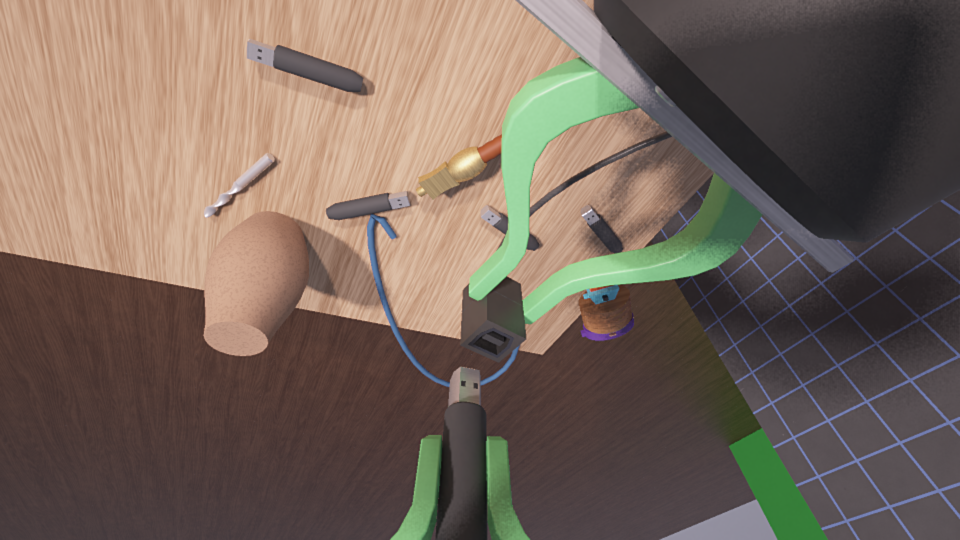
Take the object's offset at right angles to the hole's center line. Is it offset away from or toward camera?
Away
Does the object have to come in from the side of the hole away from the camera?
Yes
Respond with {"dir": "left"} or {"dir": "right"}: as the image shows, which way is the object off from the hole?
{"dir": "left"}
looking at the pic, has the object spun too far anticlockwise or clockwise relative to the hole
anticlockwise
